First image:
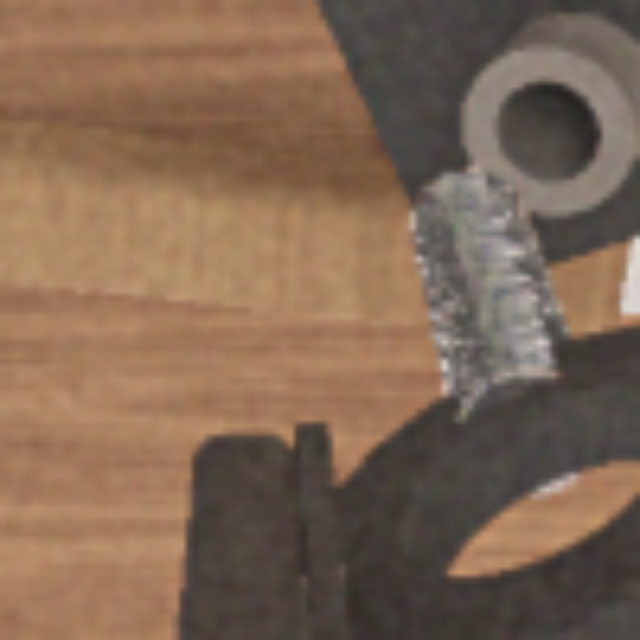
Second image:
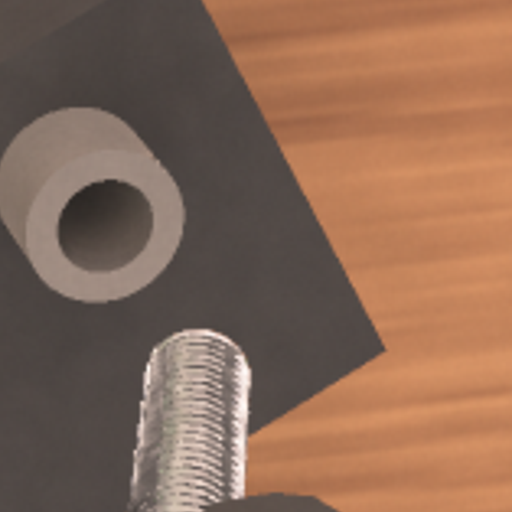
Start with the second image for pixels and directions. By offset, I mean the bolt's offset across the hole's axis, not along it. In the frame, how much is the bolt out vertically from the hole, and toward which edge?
1.7 mm, toward the bottom edge
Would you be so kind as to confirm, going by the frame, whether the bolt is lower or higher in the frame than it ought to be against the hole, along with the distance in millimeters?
Lower, 1.7 mm
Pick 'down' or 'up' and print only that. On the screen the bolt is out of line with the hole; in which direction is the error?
down
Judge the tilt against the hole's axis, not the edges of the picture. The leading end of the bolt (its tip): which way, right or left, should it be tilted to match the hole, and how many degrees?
Left, 20°
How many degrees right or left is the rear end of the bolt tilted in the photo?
20° left.
